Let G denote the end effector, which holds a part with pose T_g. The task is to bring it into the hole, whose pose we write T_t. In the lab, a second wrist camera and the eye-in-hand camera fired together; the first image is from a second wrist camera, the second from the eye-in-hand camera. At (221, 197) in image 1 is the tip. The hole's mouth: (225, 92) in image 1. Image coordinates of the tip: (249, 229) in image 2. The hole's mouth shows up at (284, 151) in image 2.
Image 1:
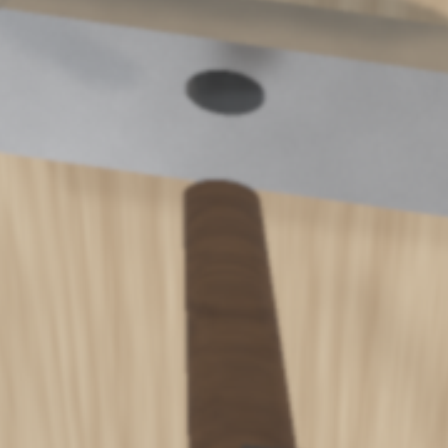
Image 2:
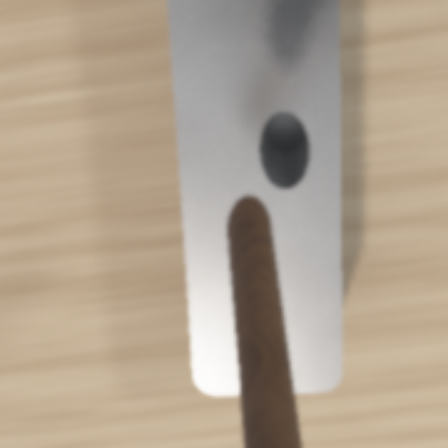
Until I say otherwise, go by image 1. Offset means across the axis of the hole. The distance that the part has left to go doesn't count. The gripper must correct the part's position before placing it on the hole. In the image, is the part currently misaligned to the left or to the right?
To the right

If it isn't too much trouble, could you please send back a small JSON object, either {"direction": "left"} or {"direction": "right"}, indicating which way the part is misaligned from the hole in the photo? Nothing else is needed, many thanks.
{"direction": "right"}

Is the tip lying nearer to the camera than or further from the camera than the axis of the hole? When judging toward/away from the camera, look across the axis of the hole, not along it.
further

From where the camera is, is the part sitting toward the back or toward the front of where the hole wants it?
back

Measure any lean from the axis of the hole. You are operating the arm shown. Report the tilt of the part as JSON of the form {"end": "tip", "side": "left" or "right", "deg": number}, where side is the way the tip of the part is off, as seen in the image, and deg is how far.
{"end": "tip", "side": "left", "deg": 5.8}

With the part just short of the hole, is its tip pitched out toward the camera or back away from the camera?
Back away from the camera

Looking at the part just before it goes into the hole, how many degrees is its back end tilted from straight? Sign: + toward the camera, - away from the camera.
+5.0°

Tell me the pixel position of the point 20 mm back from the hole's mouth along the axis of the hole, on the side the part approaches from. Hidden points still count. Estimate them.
(217, 137)

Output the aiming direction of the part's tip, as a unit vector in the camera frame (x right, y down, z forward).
[-0.06, -0.45, 0.89]

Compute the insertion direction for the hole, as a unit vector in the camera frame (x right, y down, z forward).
[0.06, -0.51, 0.86]

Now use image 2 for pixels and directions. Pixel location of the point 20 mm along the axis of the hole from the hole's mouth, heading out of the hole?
(283, 189)

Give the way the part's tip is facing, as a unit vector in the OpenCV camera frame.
[-0.07, -0.57, 0.82]

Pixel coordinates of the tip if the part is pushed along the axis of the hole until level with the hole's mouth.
(254, 163)

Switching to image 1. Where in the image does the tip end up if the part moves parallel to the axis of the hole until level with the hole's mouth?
(233, 121)

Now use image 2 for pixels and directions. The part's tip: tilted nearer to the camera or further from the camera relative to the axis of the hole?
nearer

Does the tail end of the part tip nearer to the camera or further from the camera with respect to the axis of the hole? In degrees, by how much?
further, 5.5°
